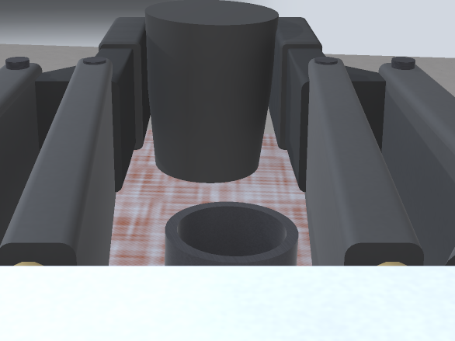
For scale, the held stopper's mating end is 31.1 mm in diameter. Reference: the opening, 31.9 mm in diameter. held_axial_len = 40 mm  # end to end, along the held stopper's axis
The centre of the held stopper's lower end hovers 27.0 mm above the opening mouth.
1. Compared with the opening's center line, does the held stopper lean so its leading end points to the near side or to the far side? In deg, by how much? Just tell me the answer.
1 degree to the far side

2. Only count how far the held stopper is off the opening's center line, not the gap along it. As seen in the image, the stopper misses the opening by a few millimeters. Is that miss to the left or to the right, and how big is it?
To the left, 7.3 mm

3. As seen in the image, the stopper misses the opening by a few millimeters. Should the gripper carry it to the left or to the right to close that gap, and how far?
To the right, 7.3 mm

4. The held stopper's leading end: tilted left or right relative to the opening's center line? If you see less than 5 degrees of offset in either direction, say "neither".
neither

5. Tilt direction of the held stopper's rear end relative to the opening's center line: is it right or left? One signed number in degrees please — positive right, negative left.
0

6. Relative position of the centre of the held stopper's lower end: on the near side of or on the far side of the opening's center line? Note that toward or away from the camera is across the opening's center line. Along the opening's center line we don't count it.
near side
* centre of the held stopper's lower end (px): (206, 161)
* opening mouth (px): (231, 229)
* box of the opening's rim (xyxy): [177, 206, 286, 256]
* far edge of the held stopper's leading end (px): (208, 143)
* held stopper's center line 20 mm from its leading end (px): (209, 88)
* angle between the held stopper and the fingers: 90 degrees
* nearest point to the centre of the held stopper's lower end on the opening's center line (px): (234, 141)
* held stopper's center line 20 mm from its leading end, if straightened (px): (208, 88)
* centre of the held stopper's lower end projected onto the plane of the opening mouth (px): (204, 256)
